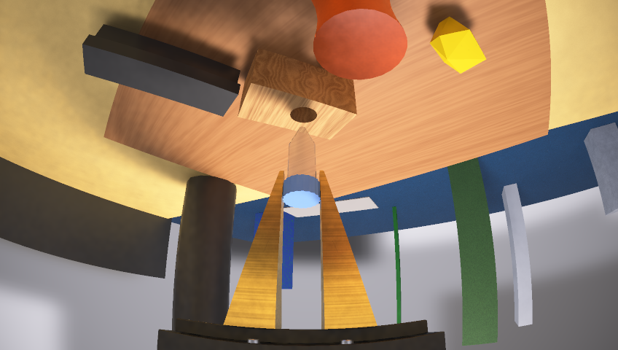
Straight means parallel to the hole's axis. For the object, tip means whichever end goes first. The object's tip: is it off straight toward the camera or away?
Away, by 10°.

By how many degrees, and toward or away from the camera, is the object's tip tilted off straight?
10 degrees, away from the camera.

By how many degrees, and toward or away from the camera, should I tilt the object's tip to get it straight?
10 degrees, toward the camera.
